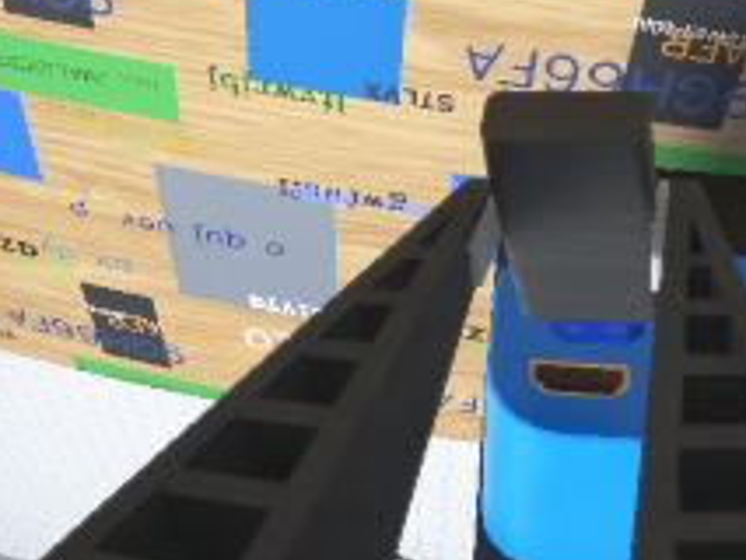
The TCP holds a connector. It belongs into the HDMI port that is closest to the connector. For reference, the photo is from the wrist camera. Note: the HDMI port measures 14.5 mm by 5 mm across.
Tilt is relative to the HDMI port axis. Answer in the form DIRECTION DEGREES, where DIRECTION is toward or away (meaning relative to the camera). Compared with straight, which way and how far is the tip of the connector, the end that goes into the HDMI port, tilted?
away 4.1
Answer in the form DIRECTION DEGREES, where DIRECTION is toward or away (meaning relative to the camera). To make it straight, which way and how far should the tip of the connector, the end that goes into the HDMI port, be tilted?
toward 4.1
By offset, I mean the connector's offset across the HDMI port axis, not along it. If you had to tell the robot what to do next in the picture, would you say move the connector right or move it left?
I'd say move it left.
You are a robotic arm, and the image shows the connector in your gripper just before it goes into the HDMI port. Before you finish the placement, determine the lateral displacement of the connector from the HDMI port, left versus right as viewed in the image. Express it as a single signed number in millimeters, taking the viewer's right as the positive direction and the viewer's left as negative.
+1.4 mm
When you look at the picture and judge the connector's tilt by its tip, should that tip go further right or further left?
The tip should go further left.
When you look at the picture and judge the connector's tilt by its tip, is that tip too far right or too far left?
The tip is too far right.
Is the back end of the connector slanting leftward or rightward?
It slants leftward.
